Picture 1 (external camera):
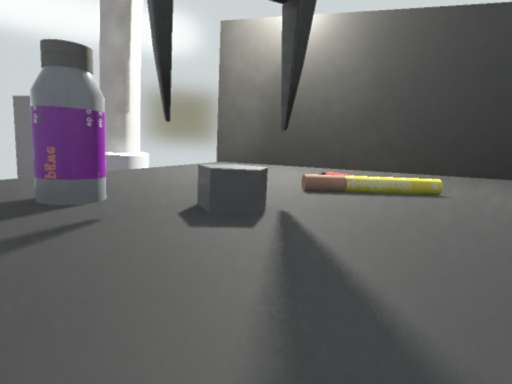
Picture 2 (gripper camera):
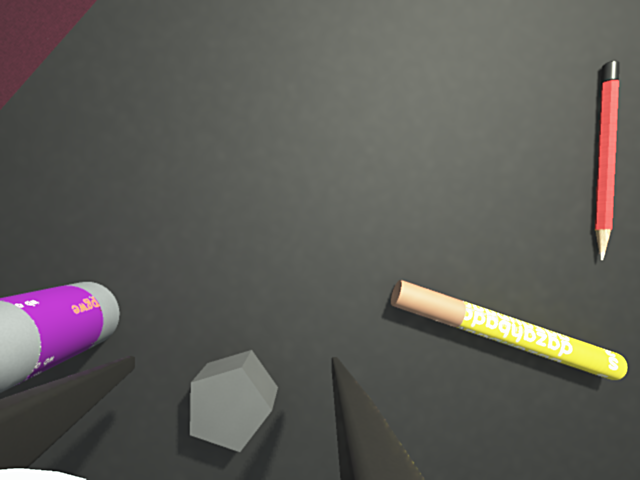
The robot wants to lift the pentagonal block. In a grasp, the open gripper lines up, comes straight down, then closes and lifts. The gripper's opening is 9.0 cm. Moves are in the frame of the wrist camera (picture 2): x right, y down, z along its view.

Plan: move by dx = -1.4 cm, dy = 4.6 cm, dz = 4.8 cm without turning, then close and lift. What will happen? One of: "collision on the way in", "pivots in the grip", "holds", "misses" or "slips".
holds
